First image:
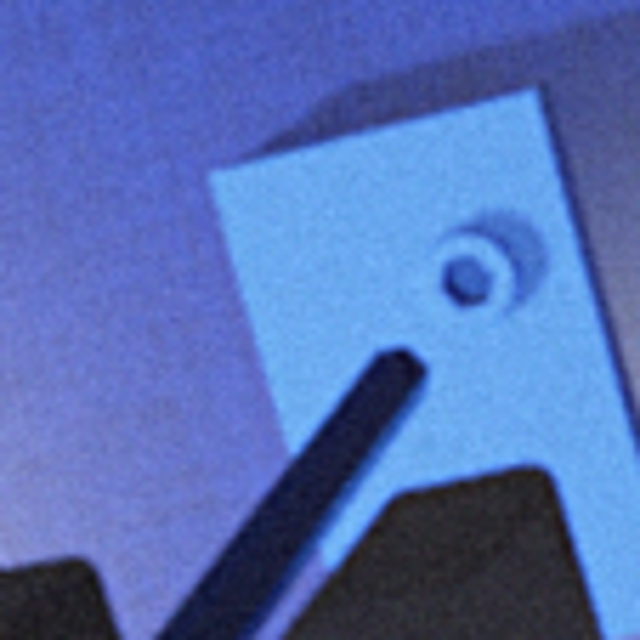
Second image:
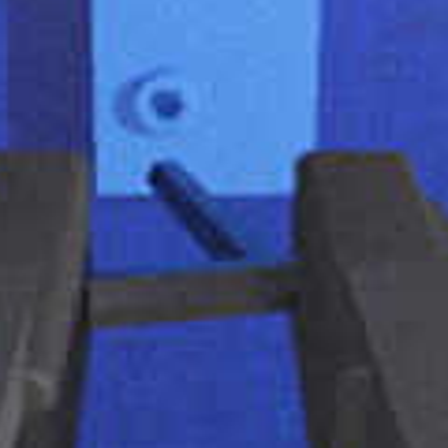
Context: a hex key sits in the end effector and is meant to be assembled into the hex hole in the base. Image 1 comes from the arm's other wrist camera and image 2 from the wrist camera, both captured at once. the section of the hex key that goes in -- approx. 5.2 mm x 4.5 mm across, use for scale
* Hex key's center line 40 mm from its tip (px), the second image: (251, 267)
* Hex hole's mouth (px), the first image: (466, 282)
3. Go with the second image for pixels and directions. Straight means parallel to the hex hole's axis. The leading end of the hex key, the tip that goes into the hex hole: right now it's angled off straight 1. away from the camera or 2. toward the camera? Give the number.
1
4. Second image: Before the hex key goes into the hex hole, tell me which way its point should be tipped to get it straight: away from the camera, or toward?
Toward
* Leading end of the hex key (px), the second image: (164, 177)
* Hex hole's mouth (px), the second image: (165, 105)
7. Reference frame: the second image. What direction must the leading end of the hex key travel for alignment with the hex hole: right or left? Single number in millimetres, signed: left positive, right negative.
0.2
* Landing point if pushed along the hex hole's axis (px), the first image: (469, 301)
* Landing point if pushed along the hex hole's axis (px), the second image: (167, 94)
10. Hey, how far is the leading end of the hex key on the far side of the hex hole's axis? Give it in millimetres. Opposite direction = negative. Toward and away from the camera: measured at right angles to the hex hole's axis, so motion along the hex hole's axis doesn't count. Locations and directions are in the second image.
-1.8
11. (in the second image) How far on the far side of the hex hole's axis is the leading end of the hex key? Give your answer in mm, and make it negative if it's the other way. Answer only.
-1.8
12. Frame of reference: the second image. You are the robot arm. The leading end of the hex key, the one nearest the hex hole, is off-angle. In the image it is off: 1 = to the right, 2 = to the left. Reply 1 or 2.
2
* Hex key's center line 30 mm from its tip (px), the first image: (243, 587)
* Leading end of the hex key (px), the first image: (403, 370)
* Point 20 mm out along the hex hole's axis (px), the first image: (420, 327)
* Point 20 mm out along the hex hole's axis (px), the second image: (163, 164)
